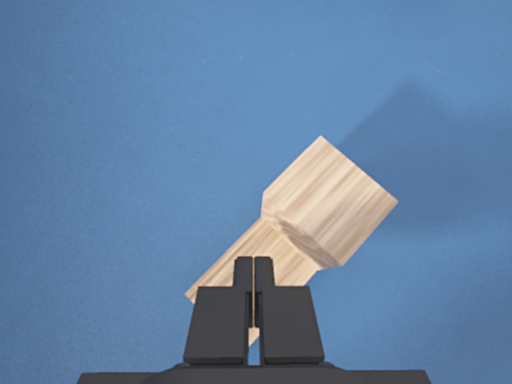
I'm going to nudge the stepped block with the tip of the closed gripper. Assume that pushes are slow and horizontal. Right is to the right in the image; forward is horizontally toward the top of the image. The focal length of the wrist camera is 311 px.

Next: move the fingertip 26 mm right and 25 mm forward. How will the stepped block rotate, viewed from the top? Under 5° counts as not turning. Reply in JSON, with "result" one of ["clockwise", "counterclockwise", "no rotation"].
{"result": "no rotation"}

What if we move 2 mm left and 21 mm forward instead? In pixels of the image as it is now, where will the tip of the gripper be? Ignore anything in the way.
(248, 222)

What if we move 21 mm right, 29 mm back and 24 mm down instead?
(299, 339)

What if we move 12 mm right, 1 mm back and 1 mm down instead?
(282, 277)
